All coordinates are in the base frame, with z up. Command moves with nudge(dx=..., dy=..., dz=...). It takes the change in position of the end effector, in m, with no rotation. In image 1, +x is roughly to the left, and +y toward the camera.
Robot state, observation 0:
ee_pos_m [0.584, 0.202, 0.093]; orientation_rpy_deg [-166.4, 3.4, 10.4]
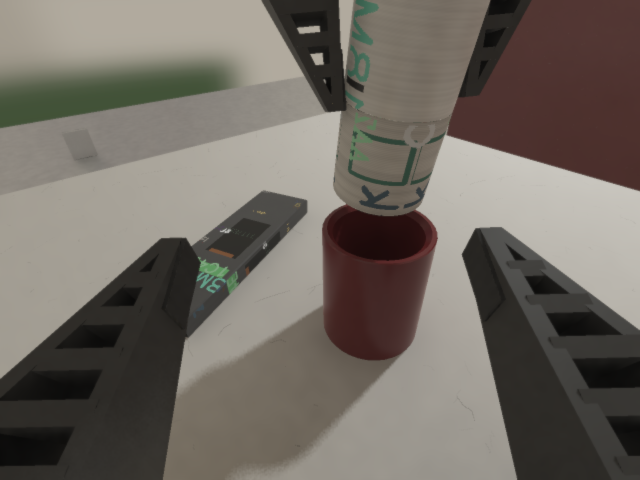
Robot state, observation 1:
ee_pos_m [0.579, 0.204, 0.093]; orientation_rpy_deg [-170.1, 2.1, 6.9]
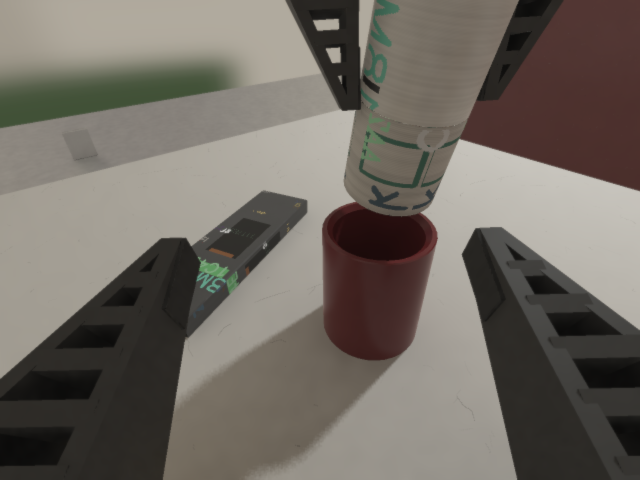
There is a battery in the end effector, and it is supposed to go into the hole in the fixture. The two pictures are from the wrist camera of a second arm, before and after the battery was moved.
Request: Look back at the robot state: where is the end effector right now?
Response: [0.579, 0.204, 0.093]
